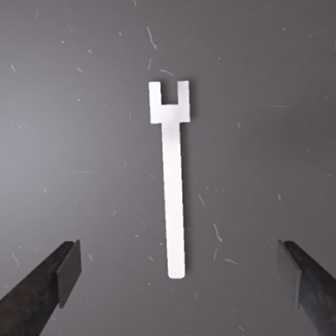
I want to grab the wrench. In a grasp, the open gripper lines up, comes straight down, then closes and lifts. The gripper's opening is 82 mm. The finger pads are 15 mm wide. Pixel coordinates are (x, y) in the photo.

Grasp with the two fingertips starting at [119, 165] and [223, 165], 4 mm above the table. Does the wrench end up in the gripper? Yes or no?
Yes
